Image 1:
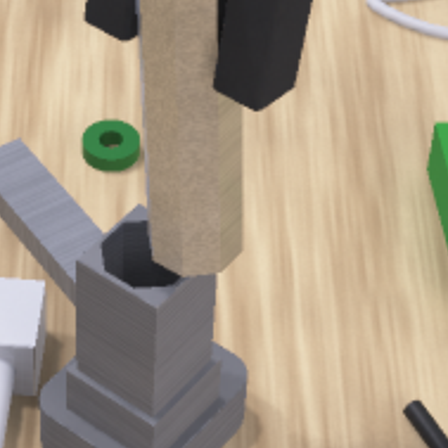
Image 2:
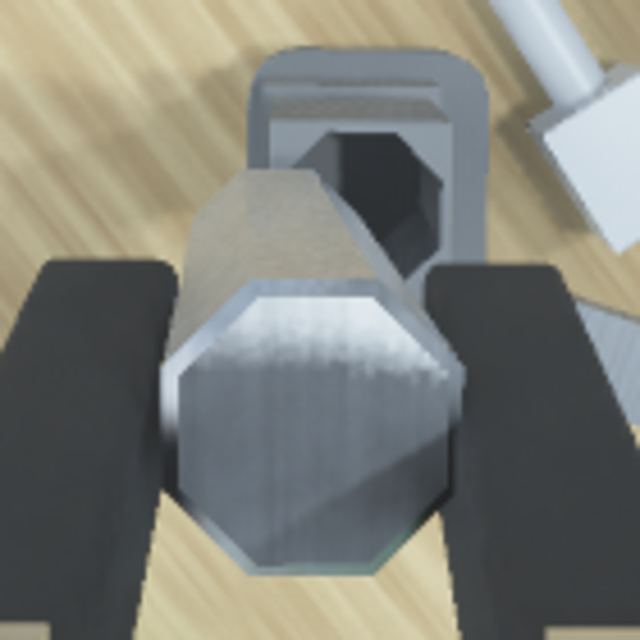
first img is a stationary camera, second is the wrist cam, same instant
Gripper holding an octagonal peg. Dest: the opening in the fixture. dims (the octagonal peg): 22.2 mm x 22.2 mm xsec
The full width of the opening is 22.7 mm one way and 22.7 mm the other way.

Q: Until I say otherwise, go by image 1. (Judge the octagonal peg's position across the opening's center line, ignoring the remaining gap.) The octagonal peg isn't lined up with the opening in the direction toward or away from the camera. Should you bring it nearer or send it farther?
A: Farther
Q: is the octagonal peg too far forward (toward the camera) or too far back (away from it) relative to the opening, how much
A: too far forward, 3.4 mm
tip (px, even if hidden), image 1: (195, 245)
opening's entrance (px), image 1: (147, 253)
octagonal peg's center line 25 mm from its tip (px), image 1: (193, 172)
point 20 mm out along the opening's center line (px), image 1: (149, 197)
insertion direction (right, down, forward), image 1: [0.00, 0.72, 0.69]
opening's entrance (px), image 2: (360, 212)
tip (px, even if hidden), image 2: (276, 250)
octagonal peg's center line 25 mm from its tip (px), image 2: (282, 279)
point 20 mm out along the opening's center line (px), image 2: (365, 236)
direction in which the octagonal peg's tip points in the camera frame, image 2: [-0.06, -0.04, 1.00]
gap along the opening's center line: 7.5 mm
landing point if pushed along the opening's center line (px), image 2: (276, 240)
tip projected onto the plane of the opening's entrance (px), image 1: (194, 265)
